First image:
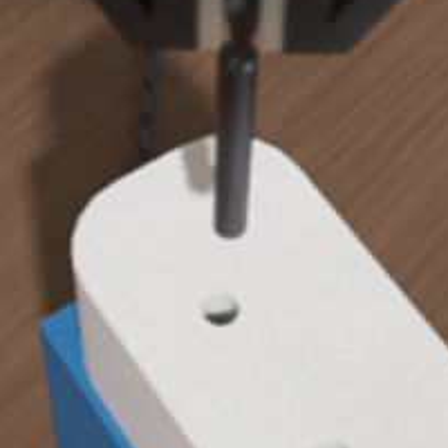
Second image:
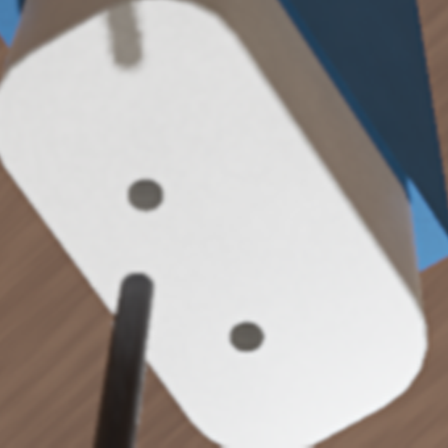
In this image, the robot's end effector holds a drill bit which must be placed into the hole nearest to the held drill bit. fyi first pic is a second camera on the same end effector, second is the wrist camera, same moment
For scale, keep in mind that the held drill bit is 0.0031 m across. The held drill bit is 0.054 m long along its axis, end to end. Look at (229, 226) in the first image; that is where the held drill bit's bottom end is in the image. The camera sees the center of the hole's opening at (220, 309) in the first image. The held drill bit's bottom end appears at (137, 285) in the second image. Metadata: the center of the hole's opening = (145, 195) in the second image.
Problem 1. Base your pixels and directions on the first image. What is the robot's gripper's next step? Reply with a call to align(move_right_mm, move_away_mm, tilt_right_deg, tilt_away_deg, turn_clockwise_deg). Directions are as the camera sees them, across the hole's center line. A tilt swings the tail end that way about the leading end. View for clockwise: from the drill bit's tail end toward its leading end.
align(-0.5, 0.1, 0, 0, 0)

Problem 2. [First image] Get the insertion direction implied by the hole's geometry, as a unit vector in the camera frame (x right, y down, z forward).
[-0.03, 0.64, 0.77]

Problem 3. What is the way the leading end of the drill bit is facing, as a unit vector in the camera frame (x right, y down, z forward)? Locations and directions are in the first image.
[-0.03, 0.64, 0.77]

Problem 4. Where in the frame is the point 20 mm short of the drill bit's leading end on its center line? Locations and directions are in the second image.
(115, 435)

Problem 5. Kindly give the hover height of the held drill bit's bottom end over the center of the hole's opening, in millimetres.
14.8 mm

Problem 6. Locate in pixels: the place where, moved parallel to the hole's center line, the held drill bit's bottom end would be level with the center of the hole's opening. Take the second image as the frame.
(150, 196)

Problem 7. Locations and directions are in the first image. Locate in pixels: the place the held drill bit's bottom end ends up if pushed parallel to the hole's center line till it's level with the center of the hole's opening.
(225, 310)

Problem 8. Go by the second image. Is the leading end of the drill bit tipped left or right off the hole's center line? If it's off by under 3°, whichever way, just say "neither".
neither
